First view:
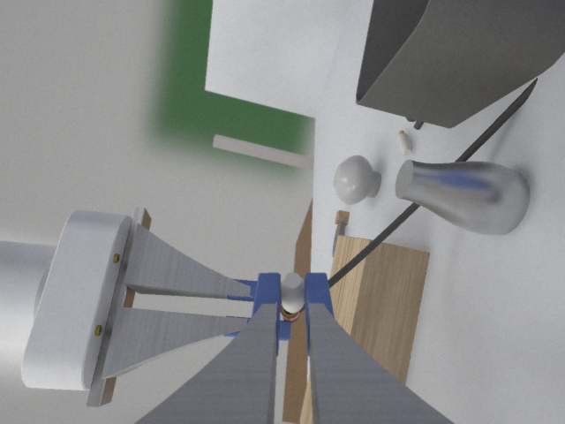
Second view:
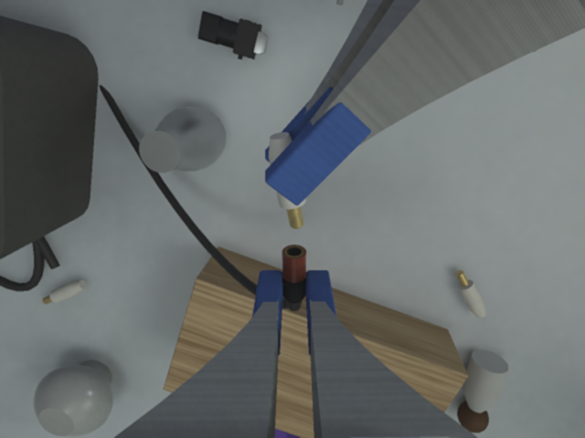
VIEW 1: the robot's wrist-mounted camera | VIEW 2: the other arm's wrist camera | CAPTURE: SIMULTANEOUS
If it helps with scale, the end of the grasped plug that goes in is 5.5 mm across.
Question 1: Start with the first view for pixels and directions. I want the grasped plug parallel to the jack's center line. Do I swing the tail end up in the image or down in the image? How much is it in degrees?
down, 9.7°

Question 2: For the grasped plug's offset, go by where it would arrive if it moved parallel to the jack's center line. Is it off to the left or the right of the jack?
right

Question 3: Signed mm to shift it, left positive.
1.7 mm

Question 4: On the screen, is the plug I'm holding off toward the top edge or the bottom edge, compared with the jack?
bottom

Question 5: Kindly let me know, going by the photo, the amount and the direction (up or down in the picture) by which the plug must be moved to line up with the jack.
Up, 1.3 mm

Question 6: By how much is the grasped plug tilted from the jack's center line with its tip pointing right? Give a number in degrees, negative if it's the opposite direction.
-0.4

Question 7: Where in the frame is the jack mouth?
[289, 308]

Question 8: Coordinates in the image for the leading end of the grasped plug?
[292, 308]

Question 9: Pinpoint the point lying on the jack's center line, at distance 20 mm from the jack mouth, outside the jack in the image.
[289, 303]

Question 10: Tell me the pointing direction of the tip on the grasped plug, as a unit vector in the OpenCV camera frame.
[0.01, 0.54, 0.84]

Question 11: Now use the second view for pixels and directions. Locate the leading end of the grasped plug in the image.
[297, 226]

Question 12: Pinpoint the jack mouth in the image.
[294, 251]

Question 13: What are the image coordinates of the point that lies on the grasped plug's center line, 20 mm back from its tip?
[288, 180]

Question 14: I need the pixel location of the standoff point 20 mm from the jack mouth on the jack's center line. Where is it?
[294, 208]

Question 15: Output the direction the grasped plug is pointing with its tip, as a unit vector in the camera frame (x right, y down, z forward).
[0.16, 0.85, 0.50]

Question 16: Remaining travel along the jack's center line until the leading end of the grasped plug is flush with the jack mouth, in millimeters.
11.0 mm

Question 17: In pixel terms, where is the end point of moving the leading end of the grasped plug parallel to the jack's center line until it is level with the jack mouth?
[297, 249]

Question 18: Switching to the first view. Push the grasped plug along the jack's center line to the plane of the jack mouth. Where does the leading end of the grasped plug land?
[293, 311]
